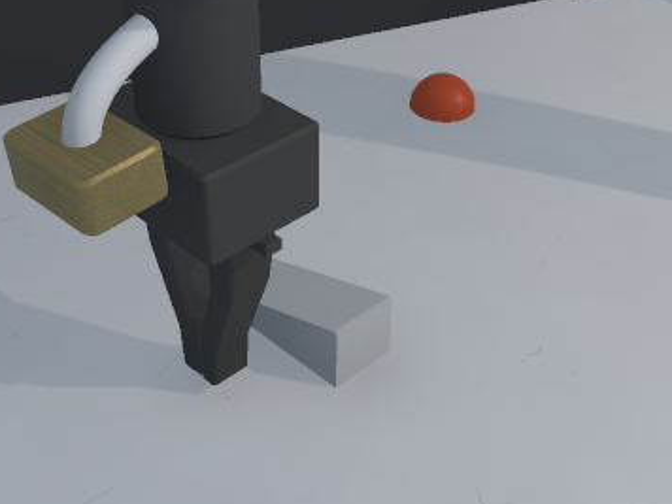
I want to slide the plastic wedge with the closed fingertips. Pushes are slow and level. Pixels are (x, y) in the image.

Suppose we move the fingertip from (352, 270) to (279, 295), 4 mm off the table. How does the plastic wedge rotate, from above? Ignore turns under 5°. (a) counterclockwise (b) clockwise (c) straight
a
